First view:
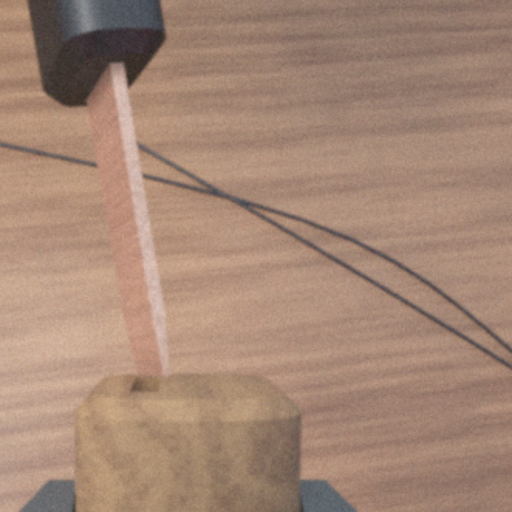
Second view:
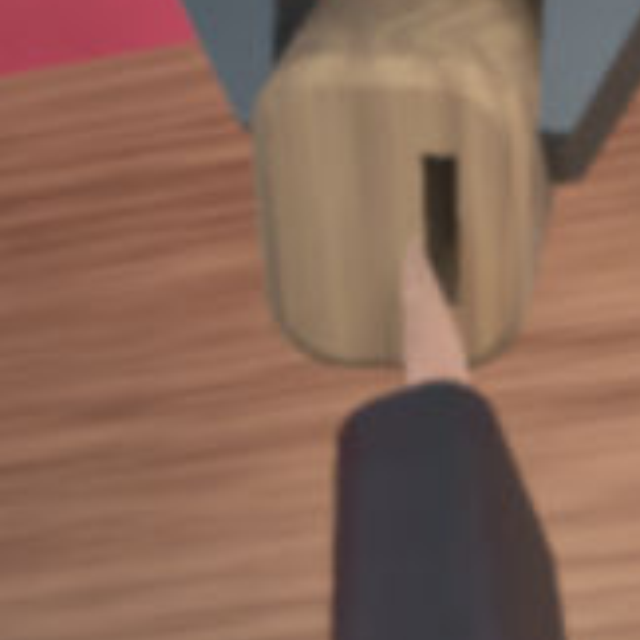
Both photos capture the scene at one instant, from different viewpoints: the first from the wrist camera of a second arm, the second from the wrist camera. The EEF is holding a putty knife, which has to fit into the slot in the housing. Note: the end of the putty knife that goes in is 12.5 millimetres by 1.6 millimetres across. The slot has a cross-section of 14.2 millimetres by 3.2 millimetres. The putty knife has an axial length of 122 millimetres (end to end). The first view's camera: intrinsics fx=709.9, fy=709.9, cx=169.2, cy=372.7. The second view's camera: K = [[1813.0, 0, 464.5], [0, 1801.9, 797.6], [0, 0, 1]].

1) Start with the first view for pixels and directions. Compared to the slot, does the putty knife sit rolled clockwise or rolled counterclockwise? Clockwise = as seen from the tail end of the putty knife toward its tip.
Counterclockwise
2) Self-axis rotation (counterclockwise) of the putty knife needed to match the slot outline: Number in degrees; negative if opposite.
-19
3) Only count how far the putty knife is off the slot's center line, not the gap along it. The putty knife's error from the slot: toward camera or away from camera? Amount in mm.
Away from camera, 5 mm.
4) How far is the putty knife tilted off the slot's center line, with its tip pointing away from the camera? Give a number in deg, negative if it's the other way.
-1
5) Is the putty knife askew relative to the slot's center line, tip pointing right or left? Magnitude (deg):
Right, 9 degrees
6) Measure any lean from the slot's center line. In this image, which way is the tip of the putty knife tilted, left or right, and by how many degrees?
Right, 9 degrees
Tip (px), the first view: [153, 374]
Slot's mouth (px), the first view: [146, 384]
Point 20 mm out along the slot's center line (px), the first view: [145, 215]
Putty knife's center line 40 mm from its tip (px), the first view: [98, 54]
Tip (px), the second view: [434, 290]
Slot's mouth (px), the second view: [441, 232]
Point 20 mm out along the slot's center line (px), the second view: [408, 328]
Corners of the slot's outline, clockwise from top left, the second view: [421, 153], [457, 154], [461, 306], [426, 305]
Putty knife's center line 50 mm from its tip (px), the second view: [454, 595]
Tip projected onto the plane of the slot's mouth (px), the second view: [435, 287]
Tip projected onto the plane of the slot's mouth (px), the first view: [153, 379]
